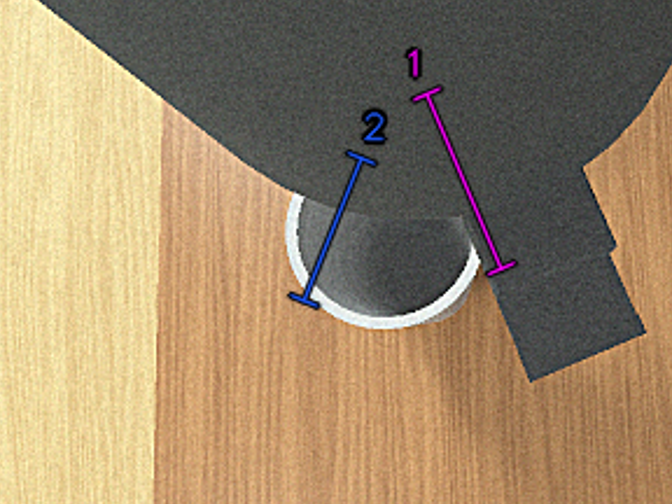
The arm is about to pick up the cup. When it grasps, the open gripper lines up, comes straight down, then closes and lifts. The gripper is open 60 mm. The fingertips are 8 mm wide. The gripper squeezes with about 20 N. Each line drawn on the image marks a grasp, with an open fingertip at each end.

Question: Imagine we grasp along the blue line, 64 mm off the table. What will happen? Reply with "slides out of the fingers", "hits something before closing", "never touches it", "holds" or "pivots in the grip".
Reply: slides out of the fingers
